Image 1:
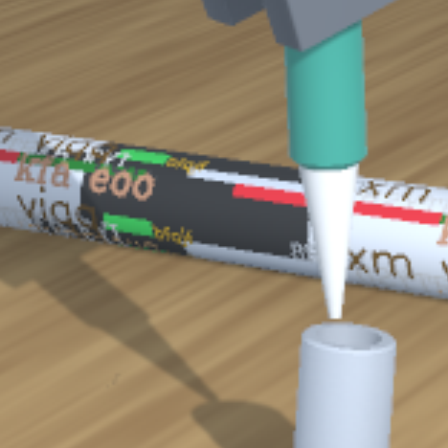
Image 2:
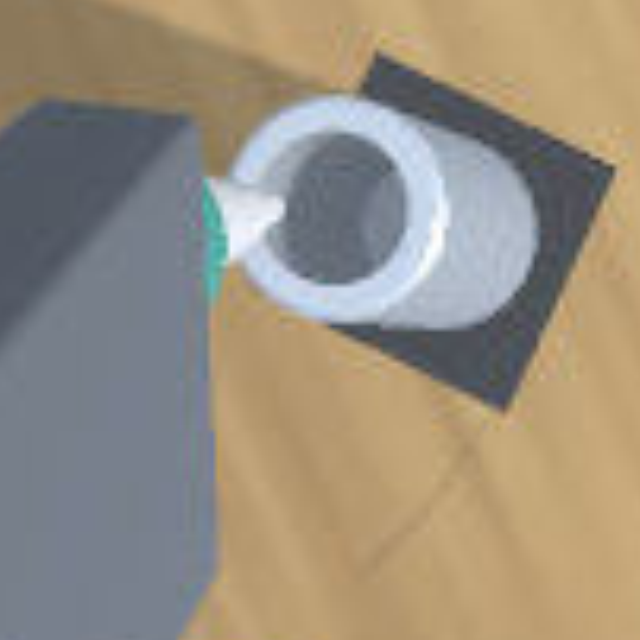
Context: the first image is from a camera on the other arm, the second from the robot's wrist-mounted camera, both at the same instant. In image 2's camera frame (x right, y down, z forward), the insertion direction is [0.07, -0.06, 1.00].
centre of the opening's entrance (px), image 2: x=333, y=208
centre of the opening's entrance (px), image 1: x=349, y=336
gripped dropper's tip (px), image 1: x=335, y=317
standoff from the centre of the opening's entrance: 1.6 mm
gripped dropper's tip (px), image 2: x=270, y=206

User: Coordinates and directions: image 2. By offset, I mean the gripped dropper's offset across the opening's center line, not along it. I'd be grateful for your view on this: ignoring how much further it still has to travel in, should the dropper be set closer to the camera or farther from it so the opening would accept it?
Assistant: closer
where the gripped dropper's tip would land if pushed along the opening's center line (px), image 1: x=334, y=329
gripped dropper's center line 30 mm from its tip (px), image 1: x=324, y=79
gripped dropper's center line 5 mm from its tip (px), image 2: x=238, y=214
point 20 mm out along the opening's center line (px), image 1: x=360, y=174
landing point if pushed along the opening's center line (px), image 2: x=279, y=208

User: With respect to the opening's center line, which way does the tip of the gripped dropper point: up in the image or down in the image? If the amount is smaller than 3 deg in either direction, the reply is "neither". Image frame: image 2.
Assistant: up

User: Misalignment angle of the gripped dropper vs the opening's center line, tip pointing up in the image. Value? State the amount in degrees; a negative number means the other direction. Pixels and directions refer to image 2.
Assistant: +8
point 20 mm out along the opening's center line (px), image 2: x=202, y=179

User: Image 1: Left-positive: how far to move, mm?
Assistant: -1.8 mm

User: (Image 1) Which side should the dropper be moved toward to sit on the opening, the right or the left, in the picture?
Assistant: right
